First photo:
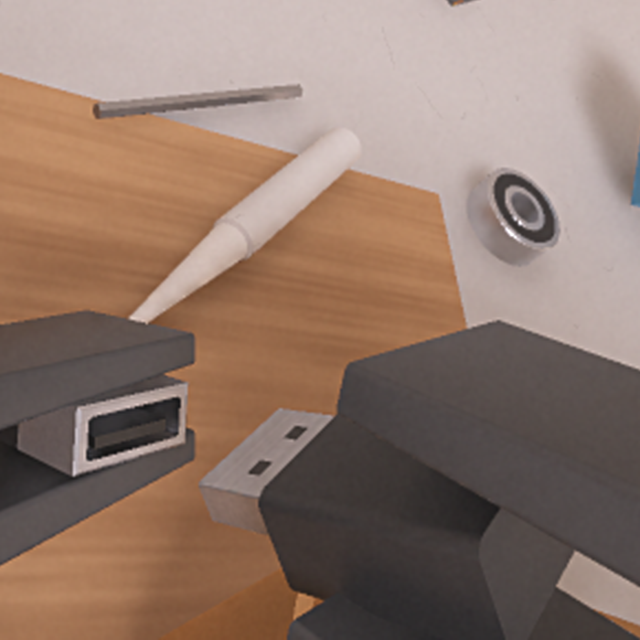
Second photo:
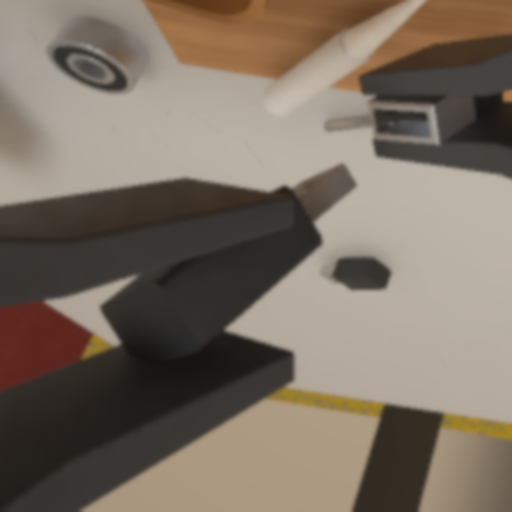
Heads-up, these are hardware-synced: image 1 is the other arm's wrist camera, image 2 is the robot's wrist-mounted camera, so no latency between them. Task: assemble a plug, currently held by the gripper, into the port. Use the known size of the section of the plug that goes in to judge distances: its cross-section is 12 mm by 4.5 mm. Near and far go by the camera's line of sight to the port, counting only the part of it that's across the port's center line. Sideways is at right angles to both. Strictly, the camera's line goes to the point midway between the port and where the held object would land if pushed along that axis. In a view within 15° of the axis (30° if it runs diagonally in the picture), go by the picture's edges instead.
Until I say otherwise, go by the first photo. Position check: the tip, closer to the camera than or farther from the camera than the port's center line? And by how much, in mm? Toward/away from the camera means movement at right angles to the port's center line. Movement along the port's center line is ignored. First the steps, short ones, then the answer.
The first photo: tip at [246, 461], port at [135, 427]
The second photo: tip at [329, 183], port at [401, 123]
Let g be the gap along the axis, d the offset away from the first photo's camera, and s the offset downward in the first photo
s ≈ -0.9 mm
In the first photo it looks 11.7 mm out along the axis: 0.62 g + 0.79 d + 0.01 s = 11.7
In the second photo it looks 2.4 mm across the axis (down is positive): -0.83 d - 0.55 s = 2.4
Solving: g = 21.8 mm, d = -2.3 mm
=> Closer, 2.3 mm

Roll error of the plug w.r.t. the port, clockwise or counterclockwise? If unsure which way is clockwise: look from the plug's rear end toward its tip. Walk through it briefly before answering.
Across its tip, its midline runs from [203, 502] to [285, 425]
Matched to the port, that would run from [199, 478] to [289, 447]
So it's rolled about 24° counterclockwise
=> Counterclockwise

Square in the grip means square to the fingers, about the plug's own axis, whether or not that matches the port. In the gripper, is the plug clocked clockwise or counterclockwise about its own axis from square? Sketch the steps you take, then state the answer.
Across its tip, its midline runs from [203, 502] to [285, 425]
Square in the fingers, that would run from [199, 477] to [289, 447]
So it's rolled about 24° counterclockwise
=> Counterclockwise
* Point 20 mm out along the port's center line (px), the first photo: [246, 471]
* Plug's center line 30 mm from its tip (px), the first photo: [493, 511]
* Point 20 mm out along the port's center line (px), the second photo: [327, 167]
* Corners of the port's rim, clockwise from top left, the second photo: [372, 108], [427, 112], [431, 138], [376, 133]
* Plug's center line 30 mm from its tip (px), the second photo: [178, 302]
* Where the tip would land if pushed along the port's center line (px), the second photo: [409, 133]
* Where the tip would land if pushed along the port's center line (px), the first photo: [125, 414]

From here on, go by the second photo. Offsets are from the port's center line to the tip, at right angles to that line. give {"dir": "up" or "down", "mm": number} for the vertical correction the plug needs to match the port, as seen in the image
{"dir": "up", "mm": 2.4}
